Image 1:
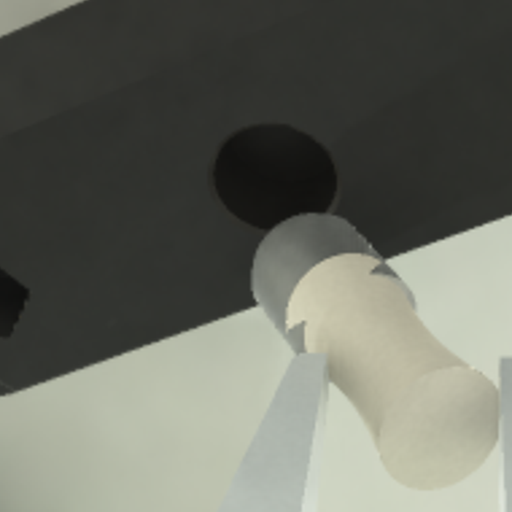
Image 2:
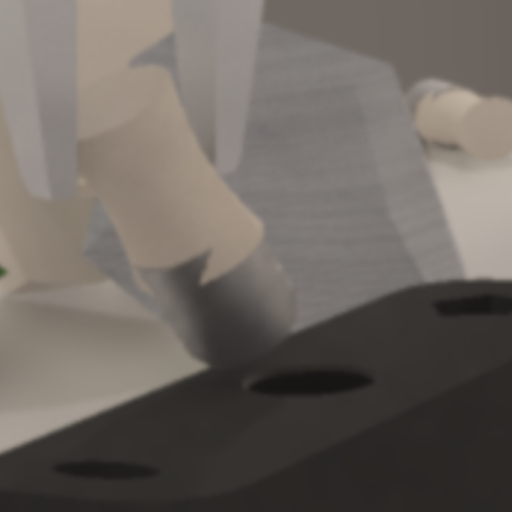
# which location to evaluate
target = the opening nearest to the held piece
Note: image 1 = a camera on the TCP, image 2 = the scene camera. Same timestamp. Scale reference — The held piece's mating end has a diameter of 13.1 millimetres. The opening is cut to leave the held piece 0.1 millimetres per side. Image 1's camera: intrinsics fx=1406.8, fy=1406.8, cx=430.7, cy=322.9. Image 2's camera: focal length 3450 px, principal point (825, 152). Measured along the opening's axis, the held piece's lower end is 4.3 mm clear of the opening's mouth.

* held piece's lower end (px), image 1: (299, 257)
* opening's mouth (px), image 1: (274, 182)
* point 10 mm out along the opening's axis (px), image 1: (263, 233)
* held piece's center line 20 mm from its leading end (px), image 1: (385, 361)
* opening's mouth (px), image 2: (311, 379)
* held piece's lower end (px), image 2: (250, 335)
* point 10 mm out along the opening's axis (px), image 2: (306, 287)
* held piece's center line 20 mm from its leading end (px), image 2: (159, 189)
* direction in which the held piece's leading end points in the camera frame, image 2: [0.39, 0.79, 0.48]
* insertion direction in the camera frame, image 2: [0.02, 0.99, 0.17]
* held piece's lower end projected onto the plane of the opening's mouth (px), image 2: (252, 374)
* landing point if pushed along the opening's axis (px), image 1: (303, 236)
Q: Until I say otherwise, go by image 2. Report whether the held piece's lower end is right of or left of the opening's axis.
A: left
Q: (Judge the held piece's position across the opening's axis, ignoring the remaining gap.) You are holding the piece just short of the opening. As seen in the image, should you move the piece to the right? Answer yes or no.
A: Yes
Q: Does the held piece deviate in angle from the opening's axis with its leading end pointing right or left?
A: right
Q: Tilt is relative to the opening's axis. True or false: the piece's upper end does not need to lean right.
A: false
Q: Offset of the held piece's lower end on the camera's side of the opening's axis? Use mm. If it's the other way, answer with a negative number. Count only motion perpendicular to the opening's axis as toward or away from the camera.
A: -4.0
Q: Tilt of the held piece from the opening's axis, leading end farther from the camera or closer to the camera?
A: farther
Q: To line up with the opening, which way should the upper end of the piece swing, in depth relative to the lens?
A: Away from the lens
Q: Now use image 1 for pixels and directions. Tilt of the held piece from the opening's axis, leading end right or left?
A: left
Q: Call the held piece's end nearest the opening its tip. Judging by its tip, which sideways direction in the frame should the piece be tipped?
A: Right
